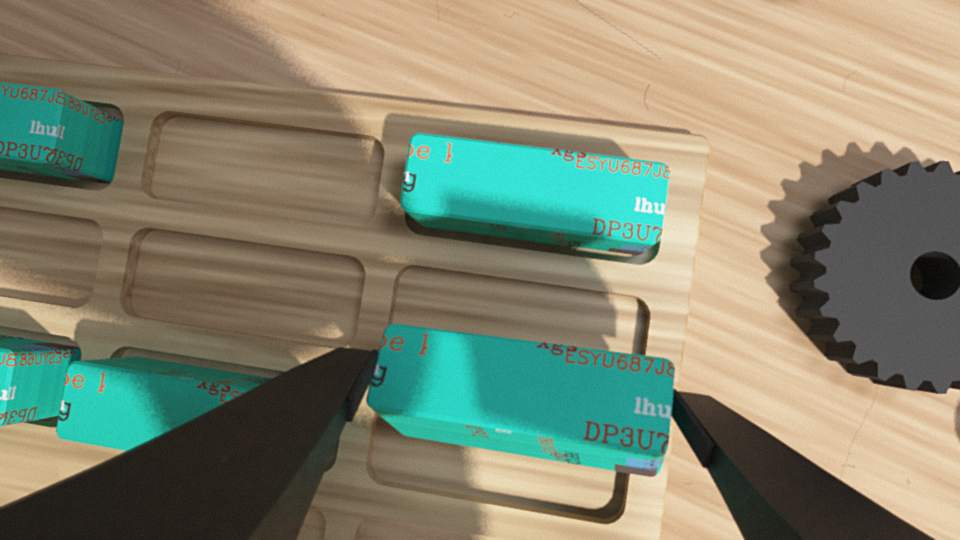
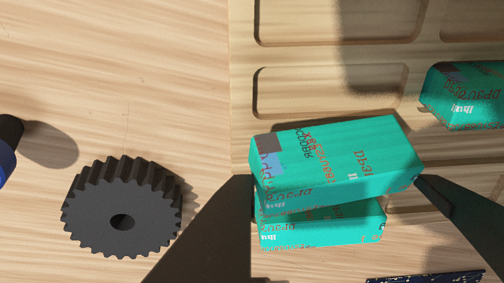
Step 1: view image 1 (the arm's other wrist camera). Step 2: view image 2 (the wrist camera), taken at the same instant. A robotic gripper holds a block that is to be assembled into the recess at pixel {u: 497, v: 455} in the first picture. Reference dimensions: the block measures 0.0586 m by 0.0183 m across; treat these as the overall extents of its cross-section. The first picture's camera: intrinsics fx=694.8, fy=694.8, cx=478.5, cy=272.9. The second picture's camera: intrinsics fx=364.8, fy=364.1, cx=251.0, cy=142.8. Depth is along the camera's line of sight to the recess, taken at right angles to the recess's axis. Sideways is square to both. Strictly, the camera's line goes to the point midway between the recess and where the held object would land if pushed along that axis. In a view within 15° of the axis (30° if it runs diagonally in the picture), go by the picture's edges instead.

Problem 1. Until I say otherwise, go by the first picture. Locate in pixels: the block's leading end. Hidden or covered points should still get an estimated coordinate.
(529, 415)
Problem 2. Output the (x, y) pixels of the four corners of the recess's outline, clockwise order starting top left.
(378, 386), (636, 427), (622, 527), (363, 482)
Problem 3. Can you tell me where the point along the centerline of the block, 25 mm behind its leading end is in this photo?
(515, 383)
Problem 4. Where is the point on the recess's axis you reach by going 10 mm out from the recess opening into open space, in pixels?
(494, 463)
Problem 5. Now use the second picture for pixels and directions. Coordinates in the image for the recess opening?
(330, 92)
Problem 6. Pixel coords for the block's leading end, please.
(320, 137)
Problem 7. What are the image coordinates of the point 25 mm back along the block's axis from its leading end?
(344, 192)
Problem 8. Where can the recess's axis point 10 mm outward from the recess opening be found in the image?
(337, 103)
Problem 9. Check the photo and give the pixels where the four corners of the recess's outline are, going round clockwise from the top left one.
(253, 67), (412, 62), (397, 114), (252, 120)
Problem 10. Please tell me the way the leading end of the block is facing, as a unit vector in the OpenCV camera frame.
[-0.24, -0.80, 0.55]
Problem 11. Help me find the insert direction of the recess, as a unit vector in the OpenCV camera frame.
[-0.11, -0.56, 0.82]
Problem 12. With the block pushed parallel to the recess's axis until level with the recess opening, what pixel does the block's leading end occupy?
(311, 119)
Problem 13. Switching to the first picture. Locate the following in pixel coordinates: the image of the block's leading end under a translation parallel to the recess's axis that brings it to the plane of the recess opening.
(530, 408)
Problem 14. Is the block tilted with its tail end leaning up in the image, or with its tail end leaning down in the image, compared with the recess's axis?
Up
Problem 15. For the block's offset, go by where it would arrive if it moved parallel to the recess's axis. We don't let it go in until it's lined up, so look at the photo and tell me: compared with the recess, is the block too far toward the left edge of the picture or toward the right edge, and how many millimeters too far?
Toward the right edge, 8.2 mm
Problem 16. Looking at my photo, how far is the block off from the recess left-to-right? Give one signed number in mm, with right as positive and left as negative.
+8.2 mm
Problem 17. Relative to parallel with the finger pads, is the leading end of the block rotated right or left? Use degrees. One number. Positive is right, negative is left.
14
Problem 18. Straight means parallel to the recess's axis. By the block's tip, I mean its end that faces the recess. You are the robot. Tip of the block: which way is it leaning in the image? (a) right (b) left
a
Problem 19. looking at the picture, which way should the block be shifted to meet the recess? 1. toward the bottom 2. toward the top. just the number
1
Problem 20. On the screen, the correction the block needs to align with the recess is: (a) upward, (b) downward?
(b) downward
